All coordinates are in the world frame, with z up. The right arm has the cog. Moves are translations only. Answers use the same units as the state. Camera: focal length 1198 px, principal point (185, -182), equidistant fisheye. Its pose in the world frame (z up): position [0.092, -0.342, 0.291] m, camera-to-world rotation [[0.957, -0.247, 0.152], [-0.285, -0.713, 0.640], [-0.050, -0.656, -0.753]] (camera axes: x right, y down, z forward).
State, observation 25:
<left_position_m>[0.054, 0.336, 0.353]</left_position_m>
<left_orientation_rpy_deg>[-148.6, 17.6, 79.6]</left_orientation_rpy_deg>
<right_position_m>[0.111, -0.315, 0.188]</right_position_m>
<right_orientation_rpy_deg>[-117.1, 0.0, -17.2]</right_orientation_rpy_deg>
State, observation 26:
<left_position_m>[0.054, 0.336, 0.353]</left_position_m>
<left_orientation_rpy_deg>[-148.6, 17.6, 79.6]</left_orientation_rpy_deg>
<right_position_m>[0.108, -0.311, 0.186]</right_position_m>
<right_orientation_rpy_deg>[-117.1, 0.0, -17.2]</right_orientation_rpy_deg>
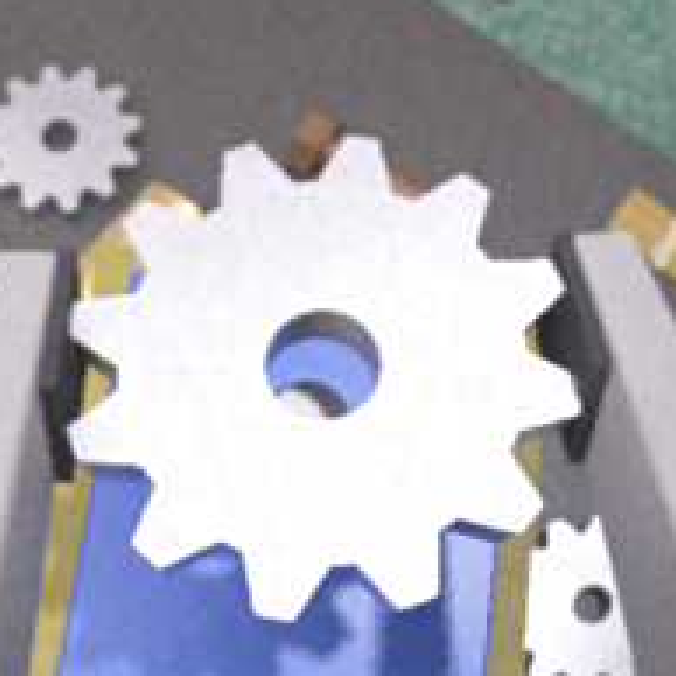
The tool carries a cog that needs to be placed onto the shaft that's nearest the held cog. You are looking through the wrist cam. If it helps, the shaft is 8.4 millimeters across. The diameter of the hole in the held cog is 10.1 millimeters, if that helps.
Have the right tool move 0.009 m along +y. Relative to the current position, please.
[0.000, 0.009, 0.000]

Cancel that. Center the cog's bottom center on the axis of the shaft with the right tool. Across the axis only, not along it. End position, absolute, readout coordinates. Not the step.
[0.107, -0.311, 0.186]

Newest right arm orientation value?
[-117.1, 0.0, -17.2]
